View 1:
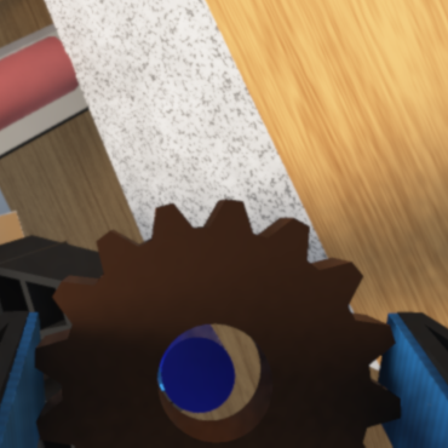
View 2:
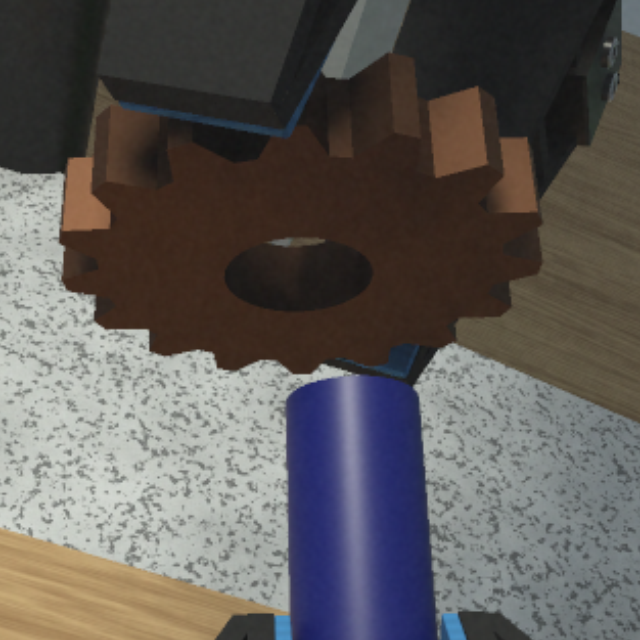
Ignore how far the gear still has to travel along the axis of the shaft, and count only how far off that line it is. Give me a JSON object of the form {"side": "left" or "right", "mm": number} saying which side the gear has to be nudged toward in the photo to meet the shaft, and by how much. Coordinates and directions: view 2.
{"side": "right", "mm": 5}
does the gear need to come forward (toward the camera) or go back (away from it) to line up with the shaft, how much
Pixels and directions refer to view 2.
forward, 1 mm
